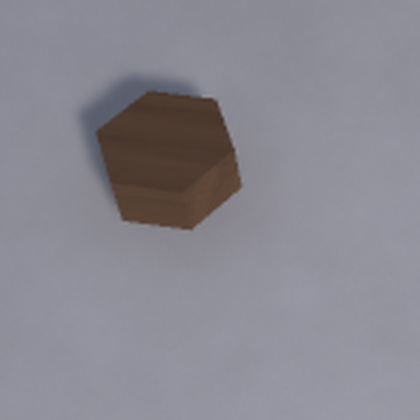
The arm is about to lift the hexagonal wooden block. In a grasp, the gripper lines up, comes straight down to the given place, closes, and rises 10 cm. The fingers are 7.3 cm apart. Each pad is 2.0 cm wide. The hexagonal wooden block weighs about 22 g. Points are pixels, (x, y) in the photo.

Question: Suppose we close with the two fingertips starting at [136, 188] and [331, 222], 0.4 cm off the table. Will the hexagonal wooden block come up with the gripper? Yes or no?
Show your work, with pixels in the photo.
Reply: Way in: a finger hits the hexagonal wooden block at [116, 178].
Answer: No
